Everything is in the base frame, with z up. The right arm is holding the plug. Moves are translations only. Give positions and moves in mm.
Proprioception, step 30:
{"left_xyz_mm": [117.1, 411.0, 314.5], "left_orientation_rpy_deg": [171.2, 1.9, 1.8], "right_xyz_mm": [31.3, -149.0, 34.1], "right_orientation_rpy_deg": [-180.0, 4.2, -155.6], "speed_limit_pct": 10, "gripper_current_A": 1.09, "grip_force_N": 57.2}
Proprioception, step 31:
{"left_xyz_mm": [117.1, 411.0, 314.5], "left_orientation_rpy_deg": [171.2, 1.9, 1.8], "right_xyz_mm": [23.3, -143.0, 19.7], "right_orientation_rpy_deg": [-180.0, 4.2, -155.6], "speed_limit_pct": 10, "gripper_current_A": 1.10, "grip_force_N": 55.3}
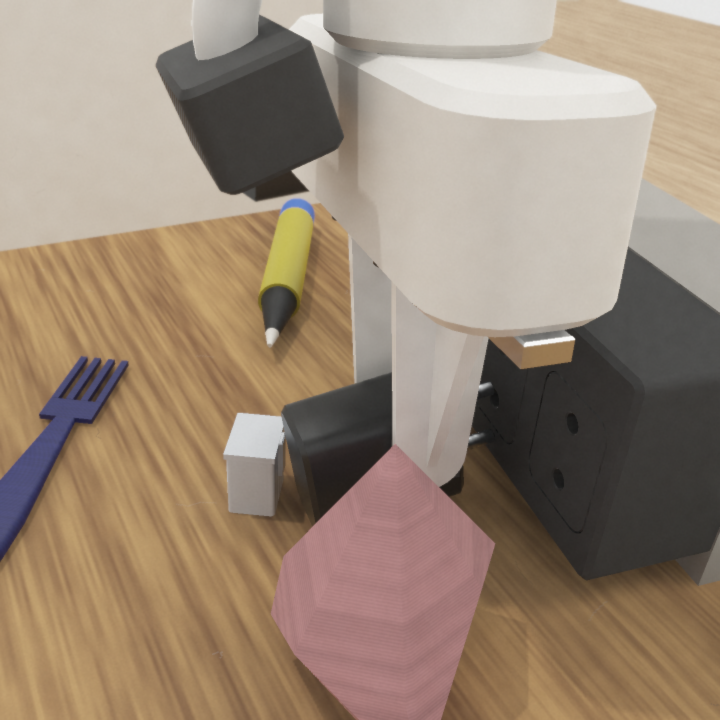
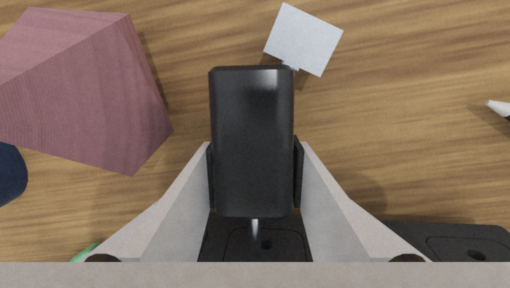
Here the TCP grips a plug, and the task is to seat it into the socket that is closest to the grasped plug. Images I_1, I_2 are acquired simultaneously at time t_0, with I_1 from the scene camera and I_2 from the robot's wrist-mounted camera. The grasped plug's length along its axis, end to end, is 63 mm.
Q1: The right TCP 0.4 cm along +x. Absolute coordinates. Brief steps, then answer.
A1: Now at [23.3, -143.0, 19.7]
Move by [4.0, 0.0, 0.0]
x: 23.3 + 4.0 = 27.3
y: -143.0 + 0.0 = -143.0
z: 19.7 + 0.0 = 19.7
Answer: [27.3, -143.0, 19.7]
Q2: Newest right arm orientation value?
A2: [-180.0, 4.2, -155.6]
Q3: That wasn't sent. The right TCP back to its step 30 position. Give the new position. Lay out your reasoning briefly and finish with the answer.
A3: Now at [23.3, -143.0, 19.7]
Move by [8.0, -6.0, 14.4]
x: 23.3 + 8.0 = 31.3
y: -143.0 - 6.0 = -149.0
z: 19.7 + 14.4 = 34.1
Answer: [31.3, -149.0, 34.1]
